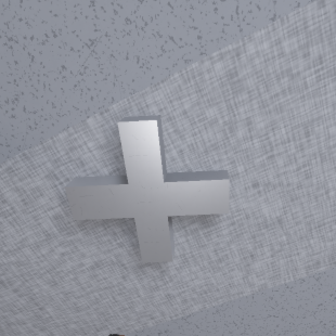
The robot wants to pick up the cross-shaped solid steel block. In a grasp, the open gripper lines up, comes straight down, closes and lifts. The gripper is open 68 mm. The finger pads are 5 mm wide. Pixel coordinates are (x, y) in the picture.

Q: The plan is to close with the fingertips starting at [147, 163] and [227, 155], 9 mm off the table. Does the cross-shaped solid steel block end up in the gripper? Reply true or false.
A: false
